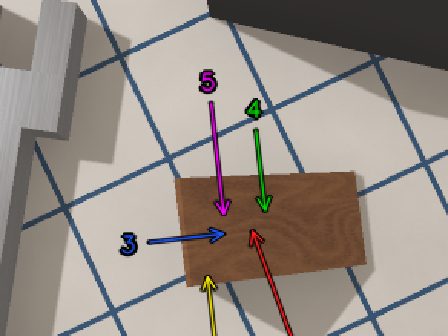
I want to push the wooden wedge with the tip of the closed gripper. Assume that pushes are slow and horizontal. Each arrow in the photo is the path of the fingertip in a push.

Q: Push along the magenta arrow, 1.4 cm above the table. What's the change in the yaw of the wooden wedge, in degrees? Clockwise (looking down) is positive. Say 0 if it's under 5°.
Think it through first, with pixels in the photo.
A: The push goes from (211, 103) to (223, 214).
In the photo, it goes mostly down.
The center of mass is at (251, 229).
The push's line passes left of the center of mass.
Pushing down, left of the center of mass, turns it counterclockwise.
Answer: -20
